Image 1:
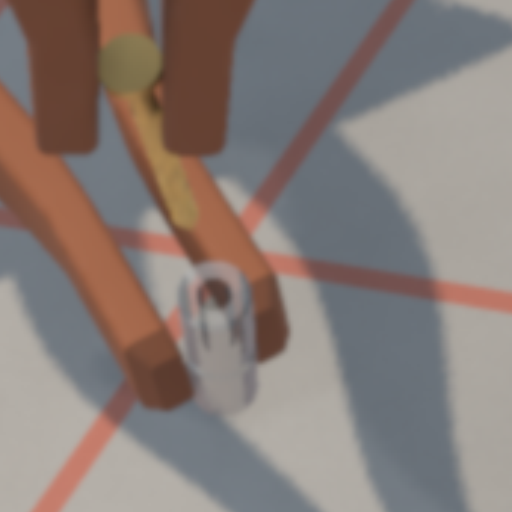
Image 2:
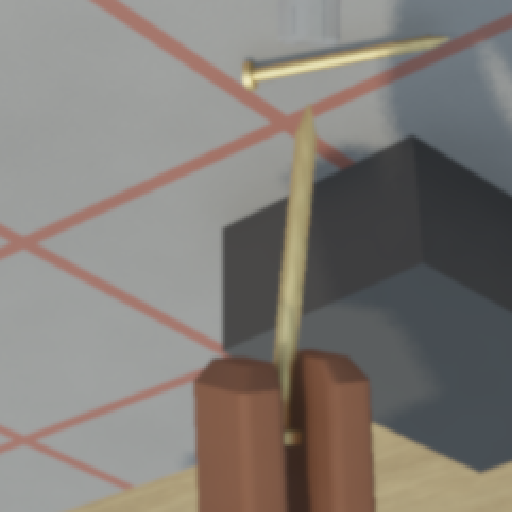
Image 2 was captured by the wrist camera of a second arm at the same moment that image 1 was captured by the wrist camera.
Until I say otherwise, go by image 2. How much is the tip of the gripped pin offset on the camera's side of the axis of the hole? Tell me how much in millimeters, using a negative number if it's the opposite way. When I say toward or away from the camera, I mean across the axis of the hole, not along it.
+3.5
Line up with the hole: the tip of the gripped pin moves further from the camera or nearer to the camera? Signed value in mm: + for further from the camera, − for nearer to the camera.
+3.5
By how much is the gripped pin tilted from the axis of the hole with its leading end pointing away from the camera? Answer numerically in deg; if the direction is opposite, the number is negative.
+2.4
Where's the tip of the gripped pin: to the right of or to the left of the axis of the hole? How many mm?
right, 0.1 mm
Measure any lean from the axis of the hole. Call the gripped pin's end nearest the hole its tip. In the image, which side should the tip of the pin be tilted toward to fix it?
Left
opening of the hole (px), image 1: (214, 294)
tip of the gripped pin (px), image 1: (190, 229)
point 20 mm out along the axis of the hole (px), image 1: (203, 197)
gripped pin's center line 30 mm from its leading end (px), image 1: (129, 63)
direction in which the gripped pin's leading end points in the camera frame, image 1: [0.20, 0.42, 0.88]
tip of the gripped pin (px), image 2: (309, 103)
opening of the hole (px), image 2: (308, 43)
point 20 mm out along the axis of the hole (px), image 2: (305, 258)
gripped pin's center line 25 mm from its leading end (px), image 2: (282, 382)
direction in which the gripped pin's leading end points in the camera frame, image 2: [0.11, -0.97, 0.20]
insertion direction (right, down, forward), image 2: [0.03, -0.99, 0.17]
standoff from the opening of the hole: 5.9 mm
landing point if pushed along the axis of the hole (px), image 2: (310, 40)
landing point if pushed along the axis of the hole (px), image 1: (194, 256)
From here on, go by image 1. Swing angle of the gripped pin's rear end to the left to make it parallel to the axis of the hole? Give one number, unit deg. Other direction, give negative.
-5.0
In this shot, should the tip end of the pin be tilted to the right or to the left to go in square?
It should be tilted to the left.
